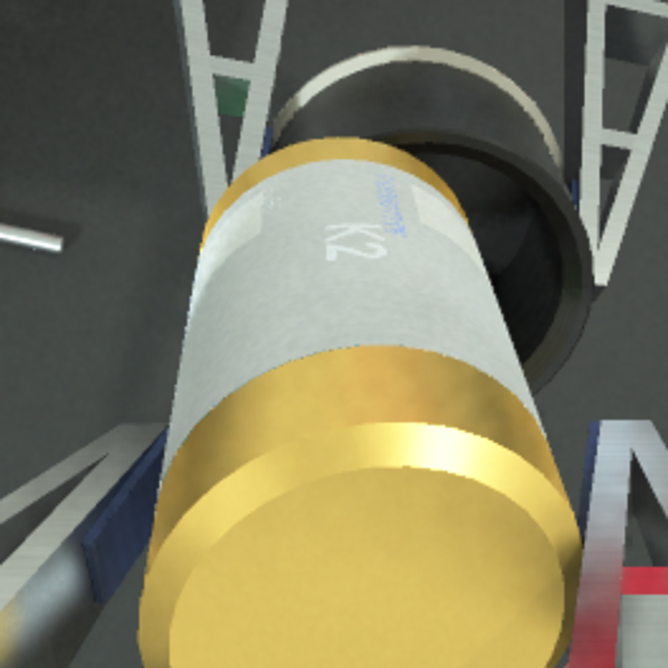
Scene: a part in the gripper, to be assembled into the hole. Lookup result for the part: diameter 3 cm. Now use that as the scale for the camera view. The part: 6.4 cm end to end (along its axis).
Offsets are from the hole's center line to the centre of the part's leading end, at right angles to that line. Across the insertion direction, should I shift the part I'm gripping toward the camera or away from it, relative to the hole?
I should shift it away from the camera.

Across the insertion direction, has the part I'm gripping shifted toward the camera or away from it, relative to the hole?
It has shifted toward the camera.

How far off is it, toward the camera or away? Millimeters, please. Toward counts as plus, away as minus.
+5.8 mm

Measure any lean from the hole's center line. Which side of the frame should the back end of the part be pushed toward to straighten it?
Left

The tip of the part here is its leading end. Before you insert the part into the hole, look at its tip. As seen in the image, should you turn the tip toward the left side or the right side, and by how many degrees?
The right side, 3 degrees

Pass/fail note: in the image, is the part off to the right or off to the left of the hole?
Off to the left
